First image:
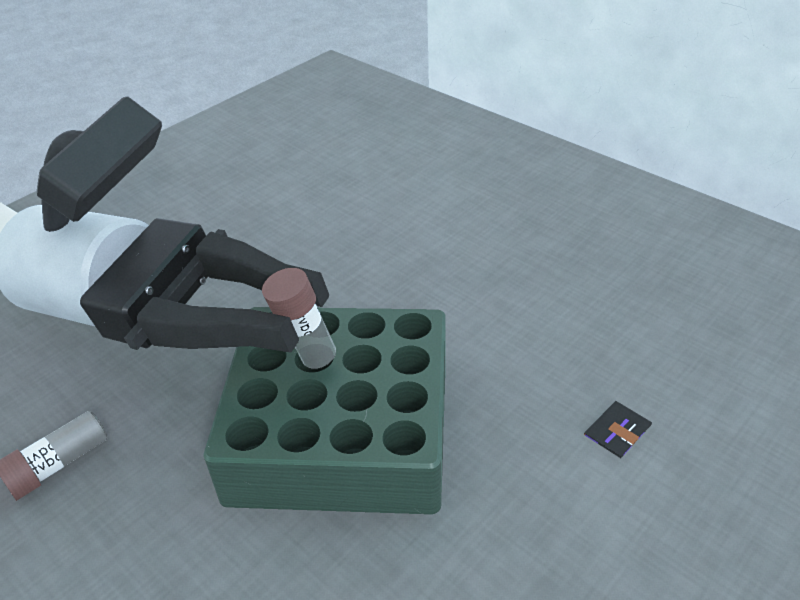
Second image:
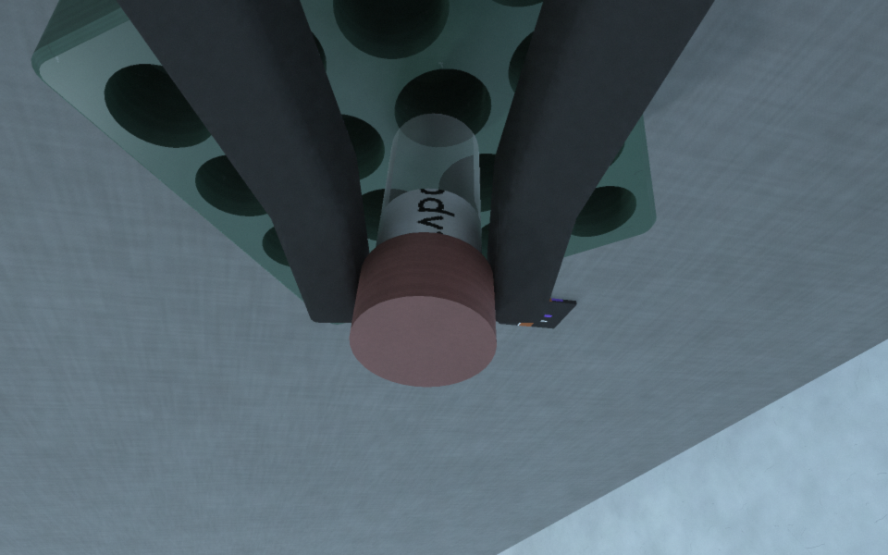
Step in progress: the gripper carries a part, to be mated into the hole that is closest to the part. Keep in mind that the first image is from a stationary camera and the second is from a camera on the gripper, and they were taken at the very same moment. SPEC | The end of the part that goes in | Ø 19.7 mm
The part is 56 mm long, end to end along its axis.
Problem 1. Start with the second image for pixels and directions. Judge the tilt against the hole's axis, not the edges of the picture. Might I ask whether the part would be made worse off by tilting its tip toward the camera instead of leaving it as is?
No
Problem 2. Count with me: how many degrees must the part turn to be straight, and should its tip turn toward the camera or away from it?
10 degrees, toward the camera.
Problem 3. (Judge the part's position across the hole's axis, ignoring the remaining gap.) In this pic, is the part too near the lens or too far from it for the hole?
Too far
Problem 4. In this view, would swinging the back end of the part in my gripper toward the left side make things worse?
Yes
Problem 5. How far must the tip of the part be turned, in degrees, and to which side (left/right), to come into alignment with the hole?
6 degrees, left
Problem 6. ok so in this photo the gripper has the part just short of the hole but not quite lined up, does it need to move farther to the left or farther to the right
farther to the right
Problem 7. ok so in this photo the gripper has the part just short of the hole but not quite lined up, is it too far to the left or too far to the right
too far to the left
